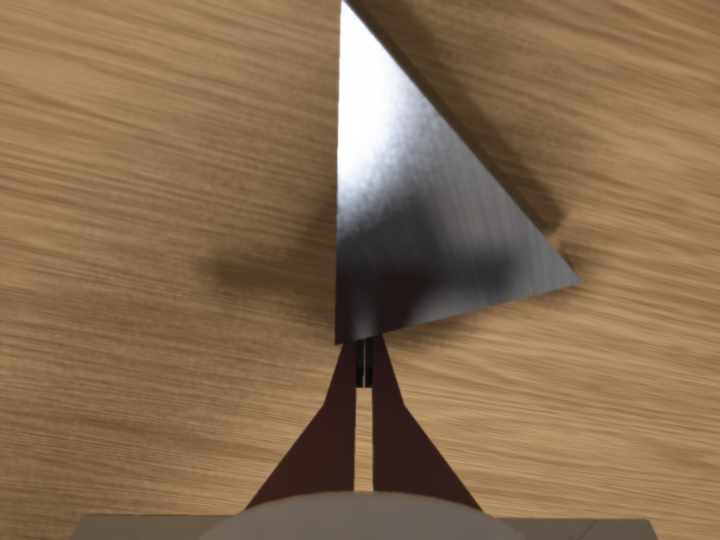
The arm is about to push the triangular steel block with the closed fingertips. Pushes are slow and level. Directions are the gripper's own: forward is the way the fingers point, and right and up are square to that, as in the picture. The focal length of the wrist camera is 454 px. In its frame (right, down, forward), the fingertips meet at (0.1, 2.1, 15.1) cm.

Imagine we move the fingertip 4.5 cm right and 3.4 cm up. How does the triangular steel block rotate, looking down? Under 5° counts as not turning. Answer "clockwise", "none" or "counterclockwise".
counterclockwise

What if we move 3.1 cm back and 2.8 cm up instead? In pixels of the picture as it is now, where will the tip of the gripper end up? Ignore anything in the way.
(364, 344)
